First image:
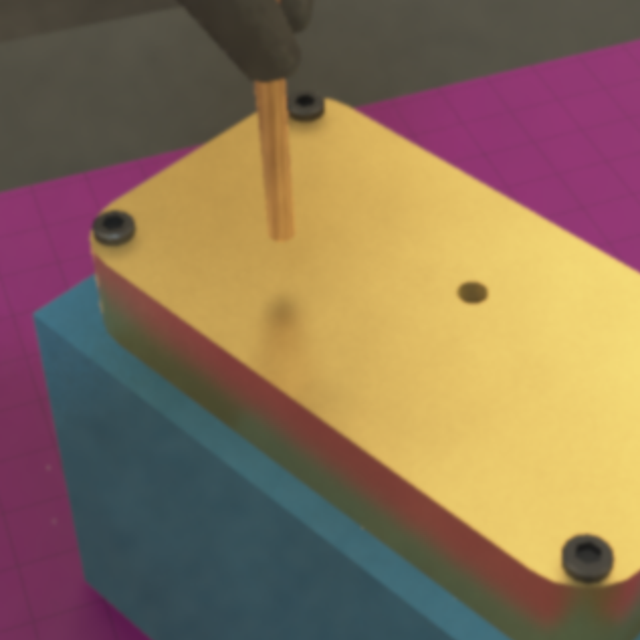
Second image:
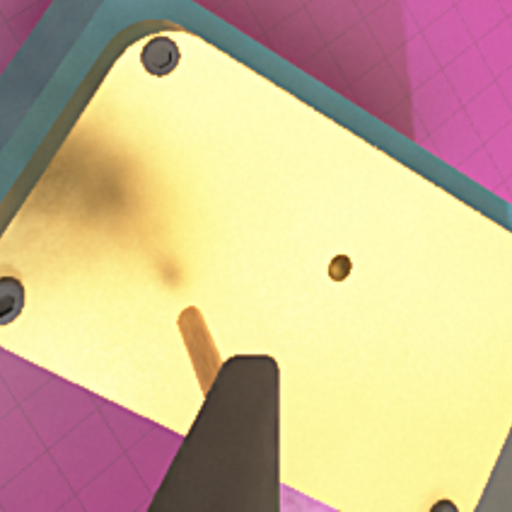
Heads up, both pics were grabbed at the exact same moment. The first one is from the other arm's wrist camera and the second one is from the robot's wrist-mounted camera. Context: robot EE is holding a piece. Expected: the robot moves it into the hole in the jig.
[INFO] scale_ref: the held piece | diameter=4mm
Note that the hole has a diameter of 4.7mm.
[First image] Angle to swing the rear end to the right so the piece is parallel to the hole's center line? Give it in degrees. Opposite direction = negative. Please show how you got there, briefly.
Tip at (281, 235)
20 mm back along its center line: (273, 121)
If it were straight, that would be at (276, 125)
The difference has a component of 3.8 px to the left
At about 7.34 px/mm, that's 3.8 / 7.34 = 0.5 mm
Its rear end leans asin(0.5 / 20) = 1° that way, so its tip points to the right
Answer: 1
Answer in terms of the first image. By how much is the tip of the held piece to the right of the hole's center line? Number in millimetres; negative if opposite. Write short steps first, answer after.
Tip at (281, 235), hole at (472, 292)
Gap along the axis ≈ 7.4 mm
Pushed straight in, it lands at (283, 272)
Its miss has a component of 189.2 px to the left
Scale that way ≈ 6.84 px/mm
Offset = 189.2 / 6.84 = 27.7 mm
Answer: -27.7
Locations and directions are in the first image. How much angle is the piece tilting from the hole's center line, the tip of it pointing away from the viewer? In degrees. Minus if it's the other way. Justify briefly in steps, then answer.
If it were straight, the piece would be seen about 48° from end-on
It's seen about 51° from end-on
Its rear end leans 51 - 48 = 3° away from the viewer, so its tip points toward the viewer
Answer: -3
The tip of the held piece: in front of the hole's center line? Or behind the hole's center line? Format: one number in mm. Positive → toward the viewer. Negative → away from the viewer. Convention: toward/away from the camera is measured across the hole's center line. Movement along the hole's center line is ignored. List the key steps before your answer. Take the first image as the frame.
The first image: tip at (281, 235), hole at (472, 292)
The second image: tip at (189, 318), hole at (339, 267)
Let g be the gap along the axis, d the offset away from the first image's camera, and s the offset to the right in the first image
s ≈ -27.7 mm
In the first image it looks 6.5 mm out along the axis: 0.72 g + 0.69 d + 0.06 s = 6.5
In the second image it looks -12.2 mm out along the axis: 0.49 g - 0.73 d + 0.47 s = -12.2
Solving: g = 7.6 mm, d = 3.9 mm
Answer: -3.9
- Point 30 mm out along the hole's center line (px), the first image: (482, 130)
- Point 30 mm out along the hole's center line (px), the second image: (413, 348)
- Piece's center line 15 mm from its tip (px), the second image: (206, 361)
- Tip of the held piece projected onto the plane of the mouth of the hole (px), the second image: (180, 298)
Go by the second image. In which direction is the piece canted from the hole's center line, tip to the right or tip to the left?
Right
